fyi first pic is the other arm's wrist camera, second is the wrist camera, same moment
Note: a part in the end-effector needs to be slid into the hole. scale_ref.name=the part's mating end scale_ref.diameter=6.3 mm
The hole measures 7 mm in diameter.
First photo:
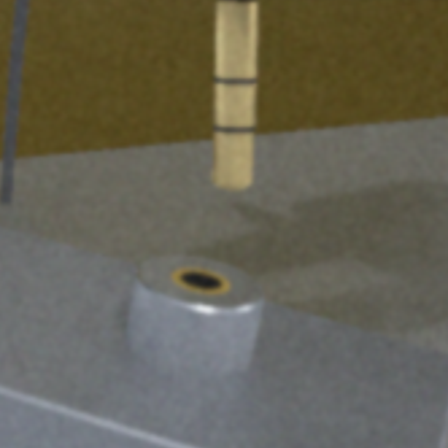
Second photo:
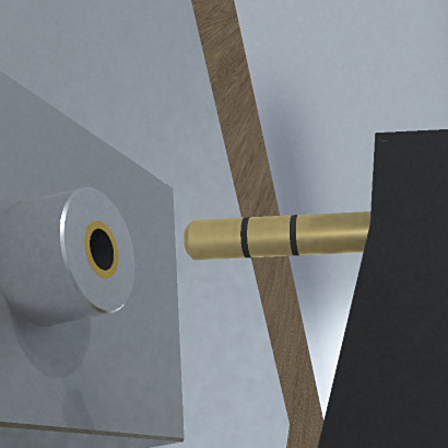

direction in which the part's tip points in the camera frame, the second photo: [-1.00, 0.05, 0.01]
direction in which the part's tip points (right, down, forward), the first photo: [-0.02, 0.98, 0.19]
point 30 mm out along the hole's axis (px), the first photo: (236, 102)
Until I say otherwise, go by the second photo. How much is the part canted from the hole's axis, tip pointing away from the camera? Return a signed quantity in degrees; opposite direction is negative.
-7.9
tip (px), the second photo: (188, 240)
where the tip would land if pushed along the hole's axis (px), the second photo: (96, 260)
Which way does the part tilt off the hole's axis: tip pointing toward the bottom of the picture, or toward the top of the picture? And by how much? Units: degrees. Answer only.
9.5° up
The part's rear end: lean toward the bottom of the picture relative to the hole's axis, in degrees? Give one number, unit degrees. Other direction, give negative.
9.5
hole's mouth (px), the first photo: (201, 280)
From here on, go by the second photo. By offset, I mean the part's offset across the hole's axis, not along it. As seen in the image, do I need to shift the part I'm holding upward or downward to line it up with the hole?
upward
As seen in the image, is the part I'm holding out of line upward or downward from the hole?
downward
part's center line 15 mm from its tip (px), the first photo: (235, 92)
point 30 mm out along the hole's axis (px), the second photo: (274, 211)
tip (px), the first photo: (232, 187)
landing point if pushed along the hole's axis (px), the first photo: (213, 278)
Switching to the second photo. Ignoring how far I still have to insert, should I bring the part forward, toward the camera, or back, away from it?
I should bring it back.
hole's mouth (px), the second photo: (101, 249)
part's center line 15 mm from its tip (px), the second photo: (283, 235)
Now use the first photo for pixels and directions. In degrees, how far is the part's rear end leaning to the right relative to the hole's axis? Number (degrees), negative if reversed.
-9.5
